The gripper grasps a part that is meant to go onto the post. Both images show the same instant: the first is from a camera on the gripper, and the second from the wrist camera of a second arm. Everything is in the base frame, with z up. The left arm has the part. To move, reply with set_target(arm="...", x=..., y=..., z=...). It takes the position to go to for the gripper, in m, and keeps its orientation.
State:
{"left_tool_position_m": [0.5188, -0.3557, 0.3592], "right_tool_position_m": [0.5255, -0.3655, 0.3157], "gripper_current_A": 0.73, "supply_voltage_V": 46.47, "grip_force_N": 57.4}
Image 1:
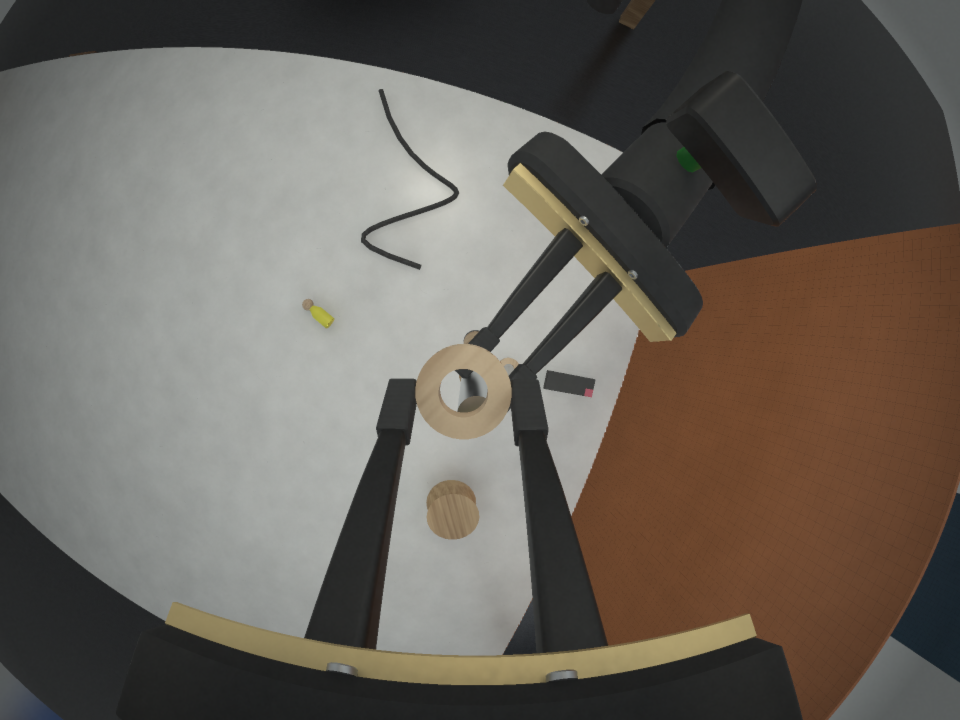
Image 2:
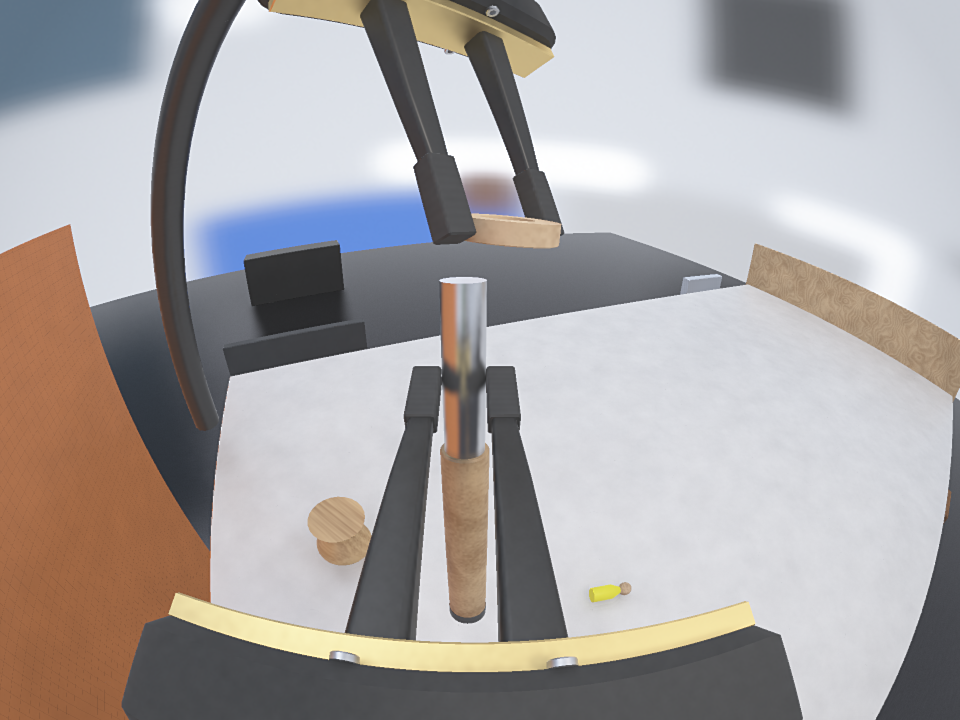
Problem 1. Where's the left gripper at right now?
[0.5188, -0.3557, 0.3592]
